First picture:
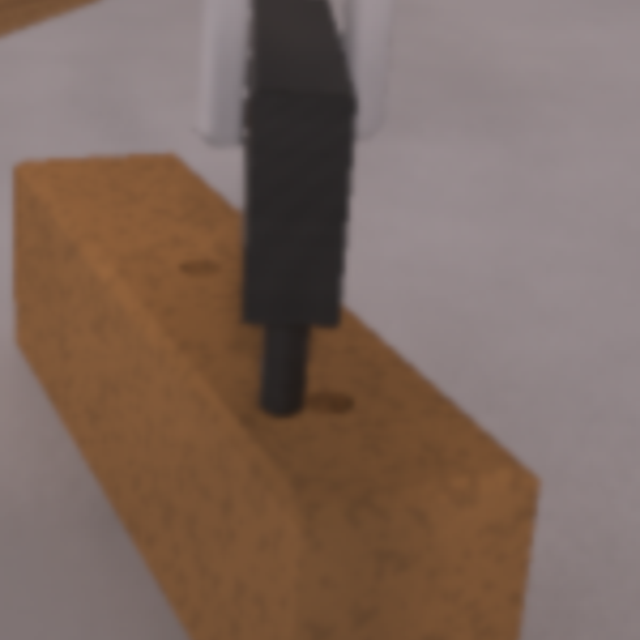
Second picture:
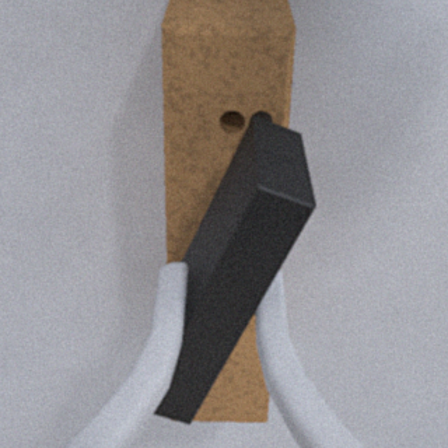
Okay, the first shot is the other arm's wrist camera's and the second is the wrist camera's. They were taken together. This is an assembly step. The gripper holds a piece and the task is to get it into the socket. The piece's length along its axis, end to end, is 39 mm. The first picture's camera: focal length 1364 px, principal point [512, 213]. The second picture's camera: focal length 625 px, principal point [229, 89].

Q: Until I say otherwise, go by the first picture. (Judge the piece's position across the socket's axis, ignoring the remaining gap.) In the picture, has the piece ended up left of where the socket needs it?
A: No
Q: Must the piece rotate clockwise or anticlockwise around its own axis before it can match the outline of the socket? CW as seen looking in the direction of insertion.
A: anticlockwise
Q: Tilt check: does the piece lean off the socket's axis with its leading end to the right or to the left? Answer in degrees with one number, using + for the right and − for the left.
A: 0
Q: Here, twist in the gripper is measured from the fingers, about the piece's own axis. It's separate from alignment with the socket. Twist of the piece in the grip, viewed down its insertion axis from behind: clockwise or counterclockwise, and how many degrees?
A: Clockwise 21°
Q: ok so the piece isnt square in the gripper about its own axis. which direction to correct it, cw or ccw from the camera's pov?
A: ccw
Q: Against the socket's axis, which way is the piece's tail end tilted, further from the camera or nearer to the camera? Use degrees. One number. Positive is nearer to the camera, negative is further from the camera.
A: 0
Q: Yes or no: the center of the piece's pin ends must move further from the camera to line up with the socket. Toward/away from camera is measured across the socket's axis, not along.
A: yes
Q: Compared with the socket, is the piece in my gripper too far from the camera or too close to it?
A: It's too close to the camera.
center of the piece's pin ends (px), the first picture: [278, 330]
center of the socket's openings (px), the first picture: [258, 328]
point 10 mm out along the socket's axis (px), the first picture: [263, 257]
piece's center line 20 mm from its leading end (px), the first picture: [287, 184]
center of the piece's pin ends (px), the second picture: [223, 195]
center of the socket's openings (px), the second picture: [229, 203]
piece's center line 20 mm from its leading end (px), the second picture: [222, 250]
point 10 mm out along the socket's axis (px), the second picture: [229, 229]
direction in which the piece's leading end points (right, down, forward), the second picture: [0.00, -0.42, 0.91]
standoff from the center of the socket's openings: 0.06 cm
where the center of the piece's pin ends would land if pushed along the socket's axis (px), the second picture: [223, 194]
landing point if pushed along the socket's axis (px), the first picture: [277, 335]
